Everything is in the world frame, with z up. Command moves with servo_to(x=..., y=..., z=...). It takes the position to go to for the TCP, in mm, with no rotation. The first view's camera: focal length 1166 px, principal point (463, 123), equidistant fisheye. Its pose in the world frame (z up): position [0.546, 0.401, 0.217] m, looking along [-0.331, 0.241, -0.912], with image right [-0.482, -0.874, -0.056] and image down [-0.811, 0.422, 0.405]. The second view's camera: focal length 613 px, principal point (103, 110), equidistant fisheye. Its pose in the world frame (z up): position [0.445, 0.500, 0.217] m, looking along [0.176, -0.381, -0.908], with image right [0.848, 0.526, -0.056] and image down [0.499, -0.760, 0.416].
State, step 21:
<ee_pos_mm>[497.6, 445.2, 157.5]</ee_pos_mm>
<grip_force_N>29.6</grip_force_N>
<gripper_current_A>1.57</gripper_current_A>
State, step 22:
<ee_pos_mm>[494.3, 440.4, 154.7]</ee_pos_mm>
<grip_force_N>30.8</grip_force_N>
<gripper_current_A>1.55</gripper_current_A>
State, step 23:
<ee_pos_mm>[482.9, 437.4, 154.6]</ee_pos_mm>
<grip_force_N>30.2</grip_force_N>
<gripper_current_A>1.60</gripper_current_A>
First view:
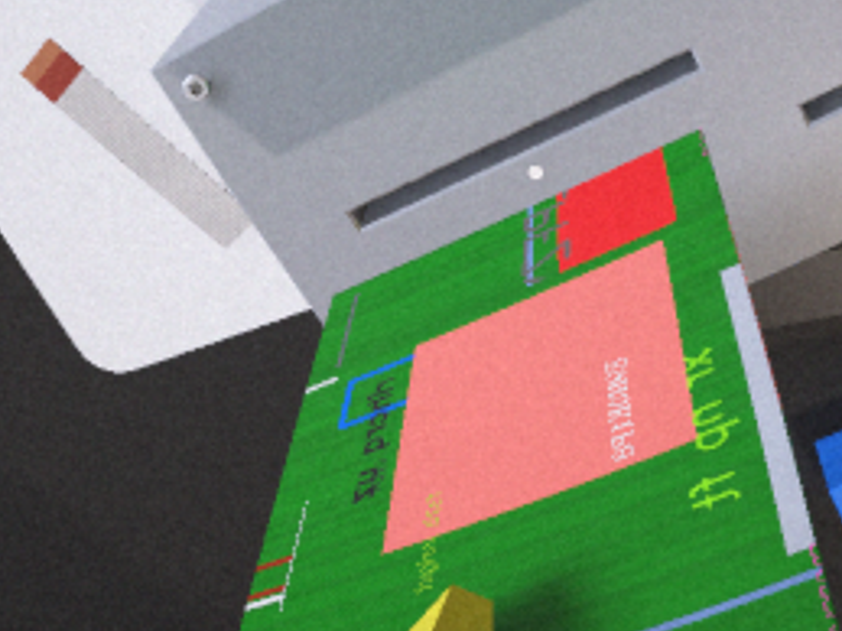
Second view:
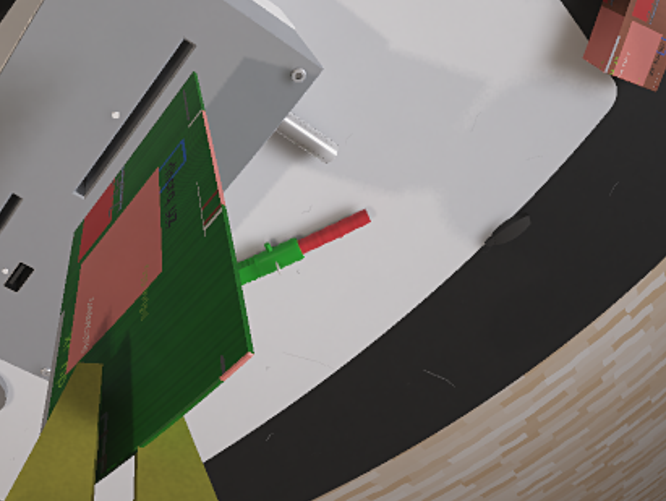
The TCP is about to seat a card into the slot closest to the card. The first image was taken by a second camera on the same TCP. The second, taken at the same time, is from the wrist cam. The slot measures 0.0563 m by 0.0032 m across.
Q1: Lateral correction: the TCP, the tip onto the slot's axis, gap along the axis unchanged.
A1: servo_to(x=483.1, y=436.3, z=154.6)
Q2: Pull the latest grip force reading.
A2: 30.2 N
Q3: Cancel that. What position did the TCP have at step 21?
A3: [497.6, 445.2, 157.5]
